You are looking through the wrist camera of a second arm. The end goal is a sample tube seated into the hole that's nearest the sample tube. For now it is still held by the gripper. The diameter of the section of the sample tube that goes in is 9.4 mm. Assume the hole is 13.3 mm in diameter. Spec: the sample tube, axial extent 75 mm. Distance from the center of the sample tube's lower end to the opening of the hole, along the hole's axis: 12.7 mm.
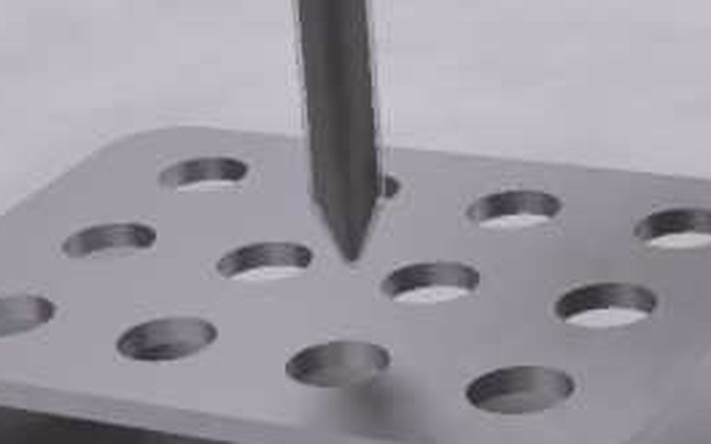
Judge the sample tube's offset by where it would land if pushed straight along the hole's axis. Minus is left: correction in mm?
-3 mm

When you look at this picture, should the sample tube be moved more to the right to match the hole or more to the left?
left

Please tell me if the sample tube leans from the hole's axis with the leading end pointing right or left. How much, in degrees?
2° left

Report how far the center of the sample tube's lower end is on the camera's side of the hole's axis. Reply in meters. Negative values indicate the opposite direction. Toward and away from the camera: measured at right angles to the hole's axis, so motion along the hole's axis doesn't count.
-0.001

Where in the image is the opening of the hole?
x=337, y=363

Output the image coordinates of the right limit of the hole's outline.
x=390, y=357

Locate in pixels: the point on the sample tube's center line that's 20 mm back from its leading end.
x=340, y=109

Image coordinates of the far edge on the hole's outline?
x=335, y=341

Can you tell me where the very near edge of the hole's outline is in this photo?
x=340, y=386

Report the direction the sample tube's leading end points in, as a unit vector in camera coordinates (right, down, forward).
[0.06, 0.84, 0.55]

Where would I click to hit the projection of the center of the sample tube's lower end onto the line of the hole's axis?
x=326, y=270

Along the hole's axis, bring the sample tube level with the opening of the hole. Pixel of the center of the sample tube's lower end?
x=362, y=356

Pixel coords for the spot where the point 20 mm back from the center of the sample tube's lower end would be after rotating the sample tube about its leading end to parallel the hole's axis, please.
x=334, y=109
